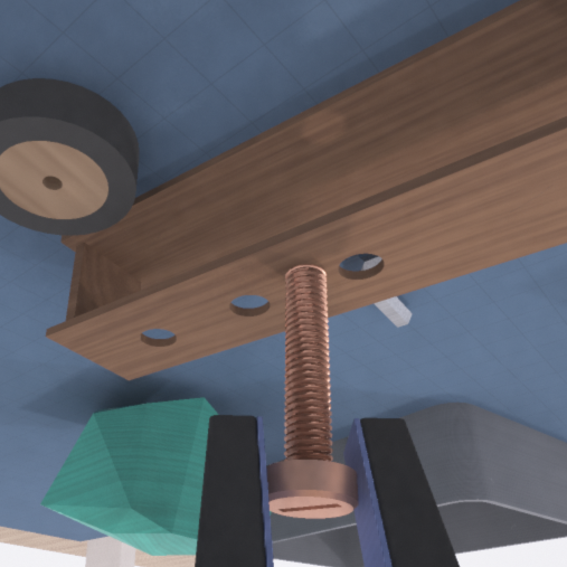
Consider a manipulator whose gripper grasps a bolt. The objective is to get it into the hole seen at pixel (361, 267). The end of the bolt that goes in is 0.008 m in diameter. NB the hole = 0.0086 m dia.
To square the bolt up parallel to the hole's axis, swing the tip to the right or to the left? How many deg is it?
3° left
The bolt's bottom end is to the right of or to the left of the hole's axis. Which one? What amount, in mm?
10 mm left
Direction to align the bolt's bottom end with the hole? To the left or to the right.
Right
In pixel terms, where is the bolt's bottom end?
[305, 275]
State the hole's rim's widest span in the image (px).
46
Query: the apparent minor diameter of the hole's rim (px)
25
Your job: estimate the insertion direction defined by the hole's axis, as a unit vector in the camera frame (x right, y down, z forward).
[0.01, -0.87, 0.49]
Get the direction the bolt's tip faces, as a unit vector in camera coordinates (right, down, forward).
[0.07, -0.87, 0.49]
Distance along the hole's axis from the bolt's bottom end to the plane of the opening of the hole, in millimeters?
0 mm
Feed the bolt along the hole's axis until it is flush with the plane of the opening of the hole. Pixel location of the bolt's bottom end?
[305, 273]
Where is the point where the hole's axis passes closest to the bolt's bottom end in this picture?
[361, 268]
